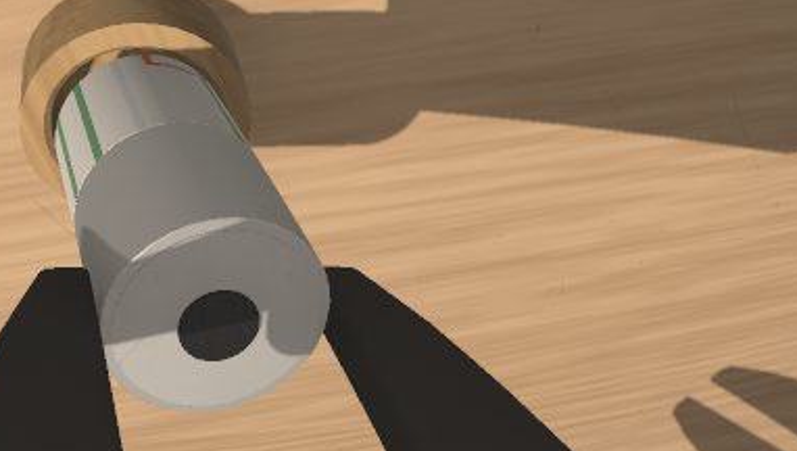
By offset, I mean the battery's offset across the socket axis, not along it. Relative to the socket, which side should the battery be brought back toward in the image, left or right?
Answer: Left
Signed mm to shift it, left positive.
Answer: 0.7 mm
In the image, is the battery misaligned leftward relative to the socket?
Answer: No
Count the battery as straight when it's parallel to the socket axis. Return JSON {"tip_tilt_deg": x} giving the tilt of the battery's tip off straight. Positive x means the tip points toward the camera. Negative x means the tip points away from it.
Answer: {"tip_tilt_deg": -9}
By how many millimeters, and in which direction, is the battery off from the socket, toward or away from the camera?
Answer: 0.9 mm toward the camera
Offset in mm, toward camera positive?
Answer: 0.9 mm
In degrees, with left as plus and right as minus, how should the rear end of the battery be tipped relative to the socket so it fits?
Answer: +7°
